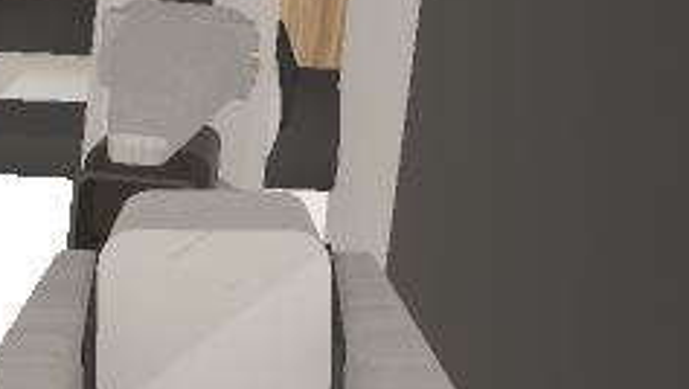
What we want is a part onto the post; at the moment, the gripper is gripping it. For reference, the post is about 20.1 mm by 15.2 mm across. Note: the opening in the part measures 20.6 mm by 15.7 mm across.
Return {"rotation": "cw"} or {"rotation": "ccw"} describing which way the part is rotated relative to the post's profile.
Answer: {"rotation": "ccw"}
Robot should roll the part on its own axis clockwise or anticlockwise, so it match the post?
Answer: clockwise
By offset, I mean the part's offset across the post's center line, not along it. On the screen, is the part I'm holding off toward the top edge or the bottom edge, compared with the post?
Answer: top
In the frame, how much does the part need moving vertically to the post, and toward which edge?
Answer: 4.9 mm, toward the bottom edge
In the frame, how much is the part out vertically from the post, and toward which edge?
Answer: 4.9 mm, toward the top edge
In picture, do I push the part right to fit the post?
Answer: No
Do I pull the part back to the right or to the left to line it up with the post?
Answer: left
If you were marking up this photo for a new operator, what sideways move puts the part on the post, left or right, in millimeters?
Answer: Left, 15.5 mm
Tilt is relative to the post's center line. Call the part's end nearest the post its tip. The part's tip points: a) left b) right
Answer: a
